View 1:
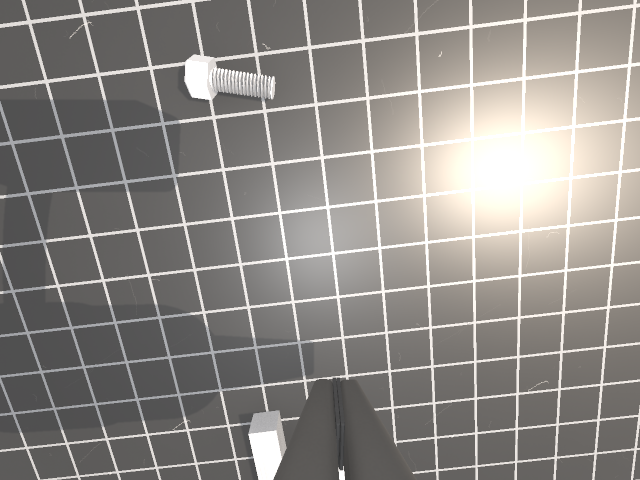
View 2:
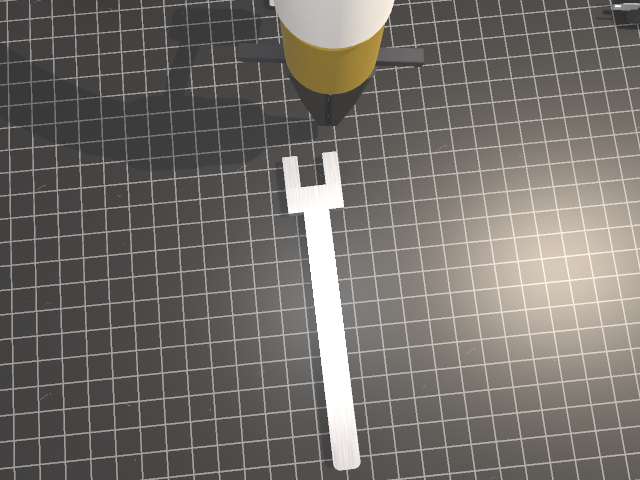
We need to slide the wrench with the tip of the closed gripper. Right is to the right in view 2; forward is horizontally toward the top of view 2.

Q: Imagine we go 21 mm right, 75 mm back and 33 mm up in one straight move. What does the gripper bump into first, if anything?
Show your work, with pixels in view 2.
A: Path of the gripper's tip: (328, 116) to (357, 198)
Height above the table: 27 mm to 61 mm
Nothing is in the way.
Answer: Nothing
